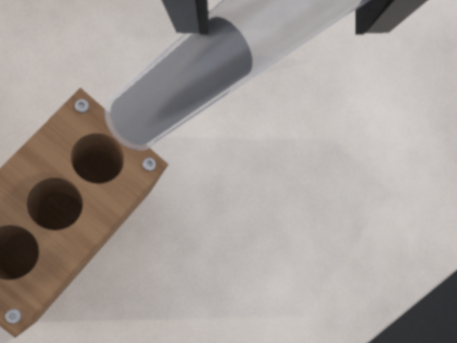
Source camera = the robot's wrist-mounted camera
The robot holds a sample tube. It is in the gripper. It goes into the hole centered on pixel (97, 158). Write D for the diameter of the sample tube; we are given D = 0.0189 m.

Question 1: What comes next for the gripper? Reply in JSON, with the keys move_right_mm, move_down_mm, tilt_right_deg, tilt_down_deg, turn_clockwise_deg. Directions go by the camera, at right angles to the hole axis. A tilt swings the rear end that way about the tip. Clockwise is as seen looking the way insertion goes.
{"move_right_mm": -9.3, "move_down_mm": 3.0, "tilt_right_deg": -28, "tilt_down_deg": 12, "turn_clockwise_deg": 0}
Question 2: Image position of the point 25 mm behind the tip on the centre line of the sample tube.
x=179, y=84
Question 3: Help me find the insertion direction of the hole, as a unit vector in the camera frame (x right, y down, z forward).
[-0.25, 0.10, 0.96]
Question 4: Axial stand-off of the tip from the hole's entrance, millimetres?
Can't tell exactly from nearly end-on: probably 21 to 41 mm. A look from the side would help.
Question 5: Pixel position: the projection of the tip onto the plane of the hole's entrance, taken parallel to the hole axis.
x=123, y=152
